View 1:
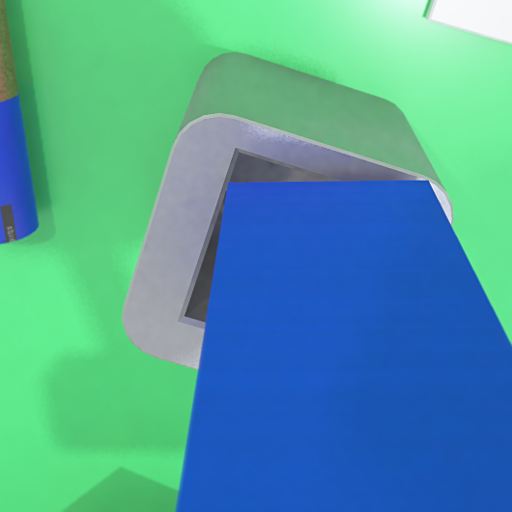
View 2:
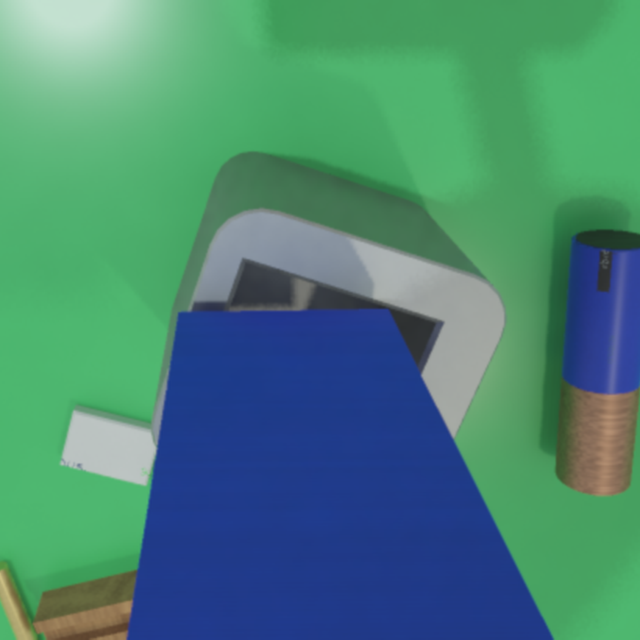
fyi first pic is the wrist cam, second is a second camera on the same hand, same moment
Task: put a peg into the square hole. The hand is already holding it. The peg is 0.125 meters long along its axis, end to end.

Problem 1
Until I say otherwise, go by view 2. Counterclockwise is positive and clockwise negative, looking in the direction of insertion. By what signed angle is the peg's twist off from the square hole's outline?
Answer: +19°
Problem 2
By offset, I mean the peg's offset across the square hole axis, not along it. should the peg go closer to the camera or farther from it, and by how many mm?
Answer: closer to the camera, 0.8 mm
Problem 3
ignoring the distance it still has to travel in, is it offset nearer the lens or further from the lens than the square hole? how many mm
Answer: further from the lens, 0.8 mm
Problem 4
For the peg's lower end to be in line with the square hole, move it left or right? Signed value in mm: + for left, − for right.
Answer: -5.3
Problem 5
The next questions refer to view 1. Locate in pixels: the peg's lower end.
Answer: x=327, y=271
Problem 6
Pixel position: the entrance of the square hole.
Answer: x=300, y=266
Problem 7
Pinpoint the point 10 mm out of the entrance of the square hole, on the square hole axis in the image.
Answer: x=301, y=289
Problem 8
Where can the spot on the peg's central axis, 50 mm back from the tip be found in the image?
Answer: x=349, y=441
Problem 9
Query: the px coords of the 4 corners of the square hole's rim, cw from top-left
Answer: x=238, y=153, x=421, y=210, x=356, y=368, x=183, y=318
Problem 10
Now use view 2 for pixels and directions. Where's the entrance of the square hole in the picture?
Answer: x=308, y=383
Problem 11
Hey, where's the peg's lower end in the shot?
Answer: x=282, y=405
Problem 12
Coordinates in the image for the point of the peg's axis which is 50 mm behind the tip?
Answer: x=305, y=584
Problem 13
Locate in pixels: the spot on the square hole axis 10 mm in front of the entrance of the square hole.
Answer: x=312, y=407
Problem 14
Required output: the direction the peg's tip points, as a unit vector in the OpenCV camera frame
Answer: [0.00, -0.30, 0.95]
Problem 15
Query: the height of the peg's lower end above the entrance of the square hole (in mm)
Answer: 5.8 mm
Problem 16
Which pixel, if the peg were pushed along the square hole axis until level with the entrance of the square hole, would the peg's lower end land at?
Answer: x=280, y=391
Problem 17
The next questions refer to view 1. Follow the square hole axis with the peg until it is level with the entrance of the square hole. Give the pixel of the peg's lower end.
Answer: x=325, y=258
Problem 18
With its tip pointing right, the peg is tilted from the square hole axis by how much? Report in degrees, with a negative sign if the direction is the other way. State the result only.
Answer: 0
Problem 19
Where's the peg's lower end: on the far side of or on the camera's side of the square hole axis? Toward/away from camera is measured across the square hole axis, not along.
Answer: camera's side
